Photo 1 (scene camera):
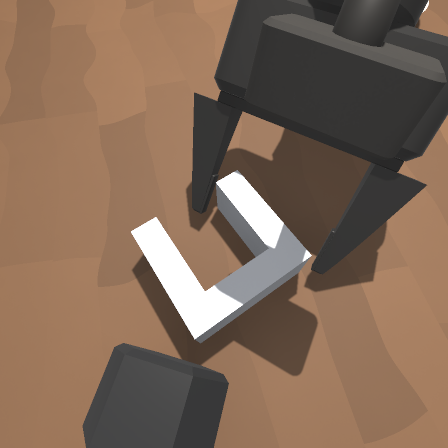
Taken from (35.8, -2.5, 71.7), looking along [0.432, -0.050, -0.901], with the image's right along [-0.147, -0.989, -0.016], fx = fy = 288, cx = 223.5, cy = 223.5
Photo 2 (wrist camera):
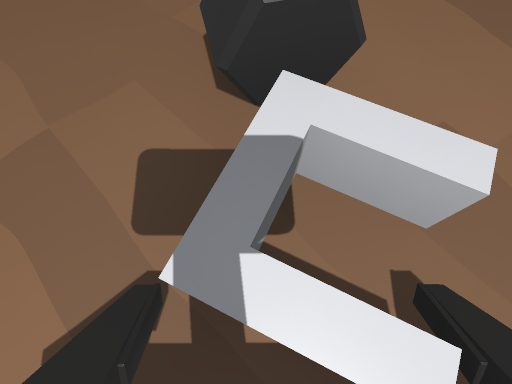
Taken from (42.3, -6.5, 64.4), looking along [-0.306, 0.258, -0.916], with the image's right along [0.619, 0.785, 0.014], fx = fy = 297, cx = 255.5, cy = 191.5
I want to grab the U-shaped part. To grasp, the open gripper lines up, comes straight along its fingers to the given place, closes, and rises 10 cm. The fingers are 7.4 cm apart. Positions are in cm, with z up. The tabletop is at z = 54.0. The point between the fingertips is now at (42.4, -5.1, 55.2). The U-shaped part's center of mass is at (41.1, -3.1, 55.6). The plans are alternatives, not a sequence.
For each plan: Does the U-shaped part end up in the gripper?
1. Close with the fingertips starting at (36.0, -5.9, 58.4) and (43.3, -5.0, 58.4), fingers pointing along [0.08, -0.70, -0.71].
No.
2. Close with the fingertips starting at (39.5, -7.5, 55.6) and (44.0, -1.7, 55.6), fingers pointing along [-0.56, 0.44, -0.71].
Yes.
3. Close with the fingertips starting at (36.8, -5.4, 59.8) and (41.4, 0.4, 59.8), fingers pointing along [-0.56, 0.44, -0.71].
No.
